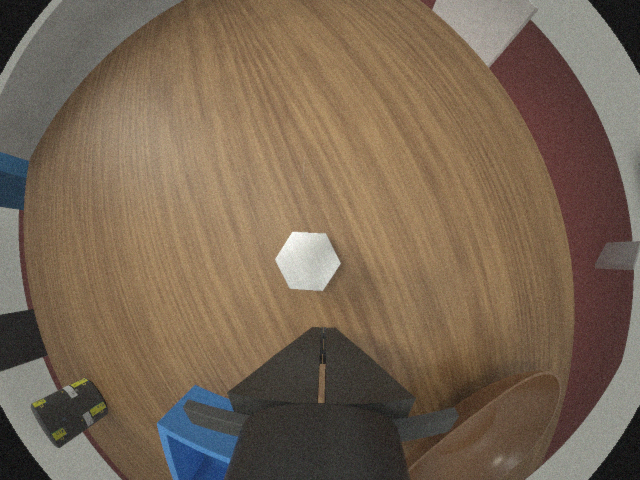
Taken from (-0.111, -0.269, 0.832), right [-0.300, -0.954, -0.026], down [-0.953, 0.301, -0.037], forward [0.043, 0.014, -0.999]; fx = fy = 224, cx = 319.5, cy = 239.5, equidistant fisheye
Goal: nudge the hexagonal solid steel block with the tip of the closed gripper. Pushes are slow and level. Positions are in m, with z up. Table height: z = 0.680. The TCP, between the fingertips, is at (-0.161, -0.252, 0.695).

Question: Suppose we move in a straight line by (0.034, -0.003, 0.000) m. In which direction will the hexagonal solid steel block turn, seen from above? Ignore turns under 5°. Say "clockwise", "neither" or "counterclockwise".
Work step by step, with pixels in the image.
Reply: The push goes from (323, 330) to (312, 280).
In the image, it goes mostly up.
The center of mass is at (308, 260).
The push's line passes through the center of mass.
Pushing up, through the center of mass, slides it with almost no turn.
Answer: neither

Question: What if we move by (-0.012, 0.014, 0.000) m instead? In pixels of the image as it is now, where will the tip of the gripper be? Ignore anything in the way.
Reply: (309, 351)

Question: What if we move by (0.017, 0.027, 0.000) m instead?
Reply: (276, 317)
